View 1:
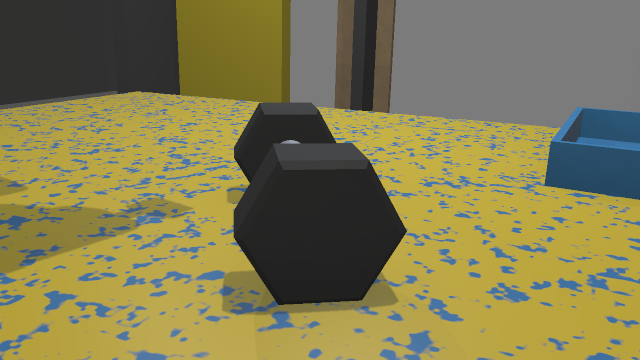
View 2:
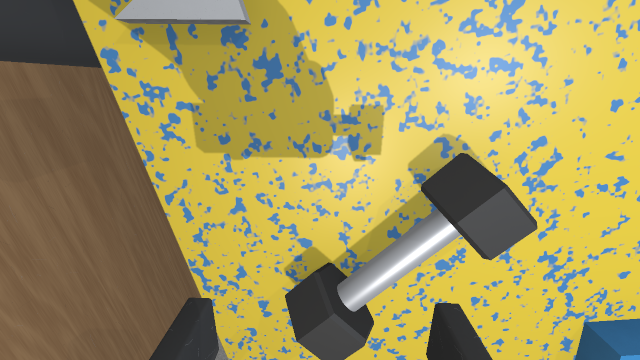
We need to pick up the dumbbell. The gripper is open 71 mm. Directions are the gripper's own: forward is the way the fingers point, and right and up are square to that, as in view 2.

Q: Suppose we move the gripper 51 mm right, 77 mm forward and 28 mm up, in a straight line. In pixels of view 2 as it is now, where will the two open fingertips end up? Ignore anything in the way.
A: (351, 175) and (479, 177)

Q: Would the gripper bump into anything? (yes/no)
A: no
